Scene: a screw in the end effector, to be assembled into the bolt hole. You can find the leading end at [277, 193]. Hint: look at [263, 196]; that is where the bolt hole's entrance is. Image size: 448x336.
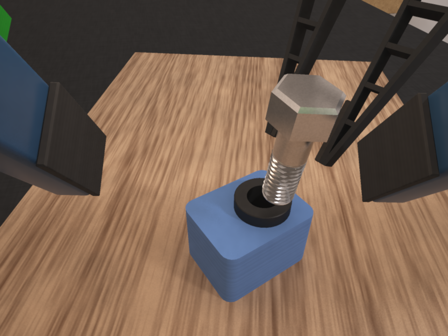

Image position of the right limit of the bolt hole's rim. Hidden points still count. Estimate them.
[279, 198]
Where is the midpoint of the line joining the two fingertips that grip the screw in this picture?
[296, 148]
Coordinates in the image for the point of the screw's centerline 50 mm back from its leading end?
[304, 109]
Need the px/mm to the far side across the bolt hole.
1.3
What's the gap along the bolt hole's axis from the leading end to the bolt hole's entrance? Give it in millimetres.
10.5 mm
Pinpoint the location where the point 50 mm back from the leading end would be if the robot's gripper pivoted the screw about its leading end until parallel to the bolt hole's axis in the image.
[290, 101]
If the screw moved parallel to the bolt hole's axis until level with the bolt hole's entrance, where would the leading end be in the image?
[275, 208]
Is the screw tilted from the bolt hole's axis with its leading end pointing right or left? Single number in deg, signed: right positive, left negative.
-6
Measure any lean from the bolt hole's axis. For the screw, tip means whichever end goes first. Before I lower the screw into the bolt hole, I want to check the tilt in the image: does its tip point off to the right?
No
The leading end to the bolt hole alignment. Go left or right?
left
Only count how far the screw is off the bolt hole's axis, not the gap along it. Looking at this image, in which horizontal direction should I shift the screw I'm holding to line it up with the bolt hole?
To the left.
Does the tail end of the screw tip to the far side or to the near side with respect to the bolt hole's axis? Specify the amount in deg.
near side, 5°
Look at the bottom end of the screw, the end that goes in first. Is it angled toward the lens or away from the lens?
away
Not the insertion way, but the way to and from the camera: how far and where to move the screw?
7.5 mm farther from the camera
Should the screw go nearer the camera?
No
